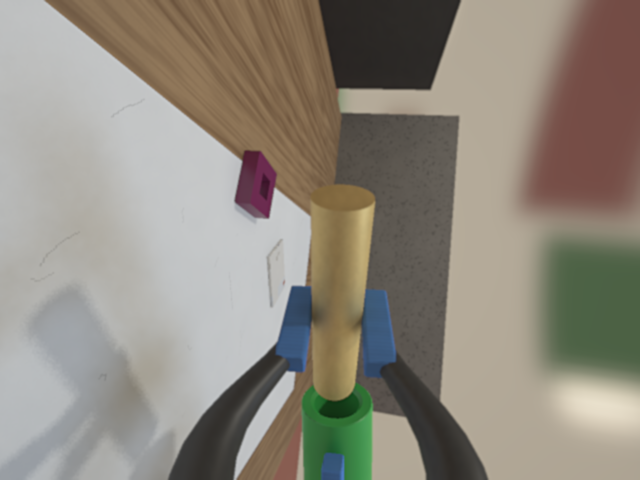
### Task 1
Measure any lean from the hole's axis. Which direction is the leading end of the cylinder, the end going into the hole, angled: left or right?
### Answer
left

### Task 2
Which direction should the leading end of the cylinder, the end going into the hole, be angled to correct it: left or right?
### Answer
right

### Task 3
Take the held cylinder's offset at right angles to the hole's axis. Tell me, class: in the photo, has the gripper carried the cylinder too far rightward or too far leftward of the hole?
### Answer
It has carried it too far leftward.

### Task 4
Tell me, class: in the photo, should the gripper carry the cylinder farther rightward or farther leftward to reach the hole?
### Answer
It should carry it farther rightward.

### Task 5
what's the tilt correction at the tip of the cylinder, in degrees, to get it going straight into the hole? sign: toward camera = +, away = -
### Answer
+25°

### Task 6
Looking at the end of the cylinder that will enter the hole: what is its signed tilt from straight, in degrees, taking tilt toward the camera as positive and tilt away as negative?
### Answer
-25°

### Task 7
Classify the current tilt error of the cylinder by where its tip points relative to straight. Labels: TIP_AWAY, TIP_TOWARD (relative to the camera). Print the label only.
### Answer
TIP_AWAY

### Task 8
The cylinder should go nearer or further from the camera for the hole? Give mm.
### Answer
Further, 4 mm.

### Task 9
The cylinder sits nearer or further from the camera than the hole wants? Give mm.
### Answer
Nearer, 4 mm.
